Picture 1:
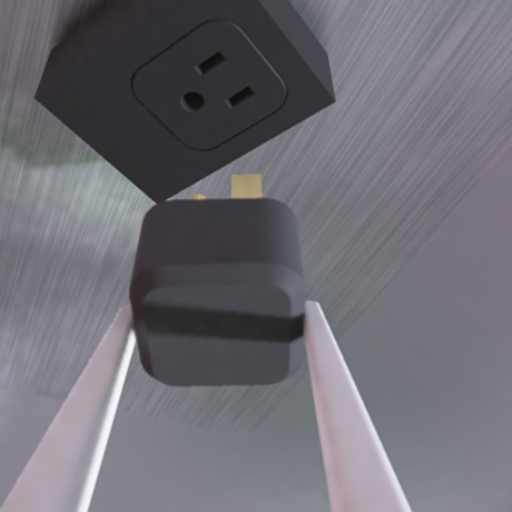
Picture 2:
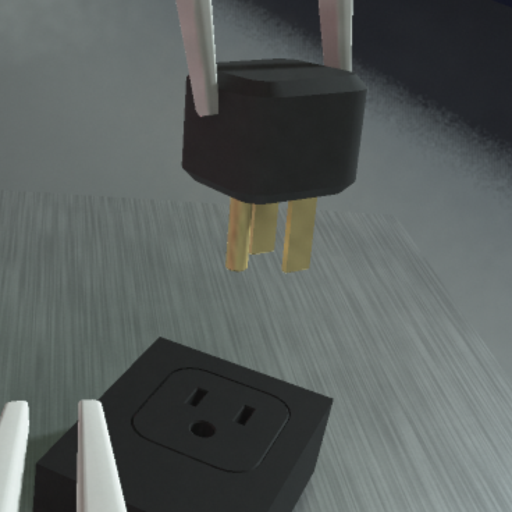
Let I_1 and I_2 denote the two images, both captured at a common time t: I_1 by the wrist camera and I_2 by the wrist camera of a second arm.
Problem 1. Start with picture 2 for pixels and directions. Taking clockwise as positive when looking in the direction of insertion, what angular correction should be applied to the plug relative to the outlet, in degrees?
-35°
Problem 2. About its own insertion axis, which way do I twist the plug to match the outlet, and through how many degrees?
Counterclockwise, through 35 degrees.
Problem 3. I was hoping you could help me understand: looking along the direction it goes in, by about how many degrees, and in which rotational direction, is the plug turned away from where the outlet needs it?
35° clockwise
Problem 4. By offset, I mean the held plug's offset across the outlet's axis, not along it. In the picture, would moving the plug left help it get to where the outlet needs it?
Yes
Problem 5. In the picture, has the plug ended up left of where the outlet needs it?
No
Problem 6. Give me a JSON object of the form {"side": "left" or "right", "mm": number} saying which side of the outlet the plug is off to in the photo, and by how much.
{"side": "right", "mm": 3.9}
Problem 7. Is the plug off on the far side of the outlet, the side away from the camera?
Yes
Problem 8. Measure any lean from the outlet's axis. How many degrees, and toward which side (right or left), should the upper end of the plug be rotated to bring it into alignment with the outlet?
6° to the right
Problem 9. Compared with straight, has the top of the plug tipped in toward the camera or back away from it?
It has tipped 7 degrees back away from the camera.
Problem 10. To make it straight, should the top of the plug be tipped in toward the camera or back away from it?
It should be tipped 7 degrees in toward the camera.
